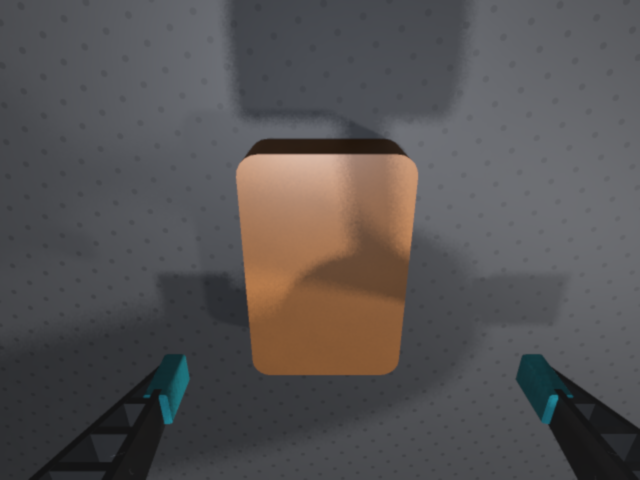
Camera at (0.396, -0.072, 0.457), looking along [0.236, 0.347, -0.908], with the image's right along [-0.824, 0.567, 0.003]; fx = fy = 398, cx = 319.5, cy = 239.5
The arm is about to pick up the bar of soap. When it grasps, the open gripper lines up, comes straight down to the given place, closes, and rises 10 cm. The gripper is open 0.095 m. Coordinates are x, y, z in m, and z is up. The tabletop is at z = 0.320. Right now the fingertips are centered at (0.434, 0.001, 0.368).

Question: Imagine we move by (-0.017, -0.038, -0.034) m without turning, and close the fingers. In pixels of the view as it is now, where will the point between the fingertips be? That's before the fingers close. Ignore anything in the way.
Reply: (326, 193)

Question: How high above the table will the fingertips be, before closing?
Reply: 0.014 m

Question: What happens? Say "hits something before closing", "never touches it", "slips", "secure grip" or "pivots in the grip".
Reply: secure grip

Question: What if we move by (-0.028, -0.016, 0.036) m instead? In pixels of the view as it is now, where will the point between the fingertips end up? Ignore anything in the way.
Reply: (455, 384)

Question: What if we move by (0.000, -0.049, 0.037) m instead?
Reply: (206, 336)

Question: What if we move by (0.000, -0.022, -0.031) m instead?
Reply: (310, 259)
